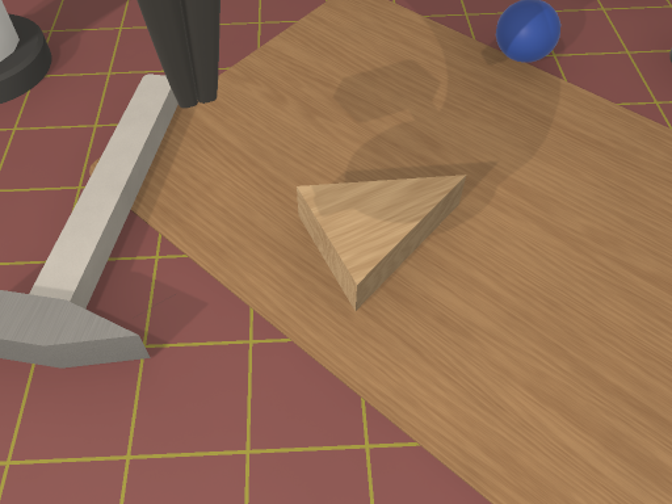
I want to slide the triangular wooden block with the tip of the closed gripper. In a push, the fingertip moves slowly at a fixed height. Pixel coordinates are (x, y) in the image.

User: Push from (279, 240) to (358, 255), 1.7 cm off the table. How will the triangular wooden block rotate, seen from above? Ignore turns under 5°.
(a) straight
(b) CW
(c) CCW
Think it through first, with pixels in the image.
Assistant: In the image, it goes mostly right.
The center of mass is at (373, 227).
The push's line passes below the center of mass.
Pushing right, below the center of mass, turns it counterclockwise.
Answer: c
